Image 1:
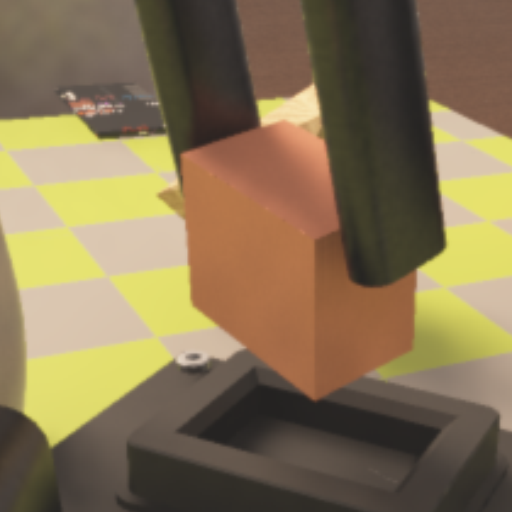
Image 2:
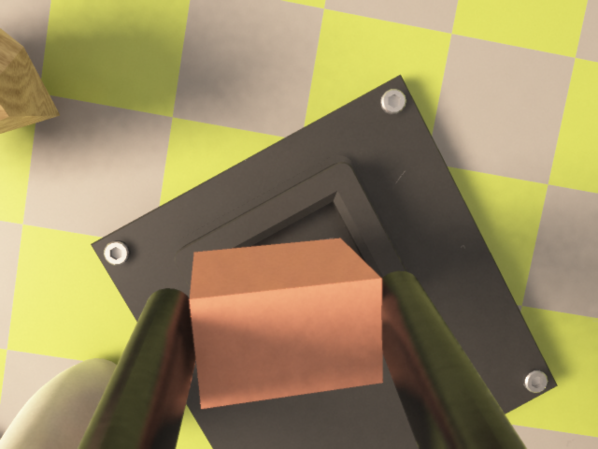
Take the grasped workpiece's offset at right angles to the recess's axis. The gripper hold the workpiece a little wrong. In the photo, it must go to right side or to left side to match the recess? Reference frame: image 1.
Right side
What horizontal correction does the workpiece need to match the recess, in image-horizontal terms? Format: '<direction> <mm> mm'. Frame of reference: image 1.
right 3.8 mm
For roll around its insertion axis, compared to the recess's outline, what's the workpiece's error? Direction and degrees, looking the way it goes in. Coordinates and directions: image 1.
Clockwise 25°
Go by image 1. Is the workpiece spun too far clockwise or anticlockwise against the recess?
clockwise
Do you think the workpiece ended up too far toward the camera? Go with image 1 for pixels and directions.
No
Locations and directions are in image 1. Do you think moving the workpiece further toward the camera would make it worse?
No
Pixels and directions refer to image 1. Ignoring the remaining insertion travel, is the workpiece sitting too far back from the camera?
Yes.
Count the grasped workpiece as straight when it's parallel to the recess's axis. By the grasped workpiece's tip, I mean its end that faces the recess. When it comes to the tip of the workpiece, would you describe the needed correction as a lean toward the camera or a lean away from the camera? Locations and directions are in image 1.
Toward
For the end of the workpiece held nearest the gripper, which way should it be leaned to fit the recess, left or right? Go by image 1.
right
